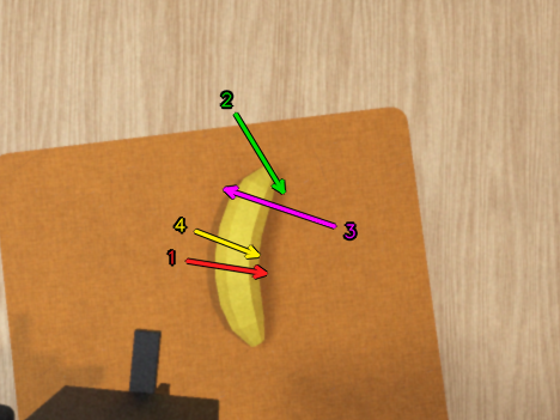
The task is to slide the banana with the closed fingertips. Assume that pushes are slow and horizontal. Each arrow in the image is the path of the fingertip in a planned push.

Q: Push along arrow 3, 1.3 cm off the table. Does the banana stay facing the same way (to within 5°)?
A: No

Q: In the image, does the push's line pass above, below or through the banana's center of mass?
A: Above it

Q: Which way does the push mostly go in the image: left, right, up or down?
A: left

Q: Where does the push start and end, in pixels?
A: From (334, 226) to (225, 189)
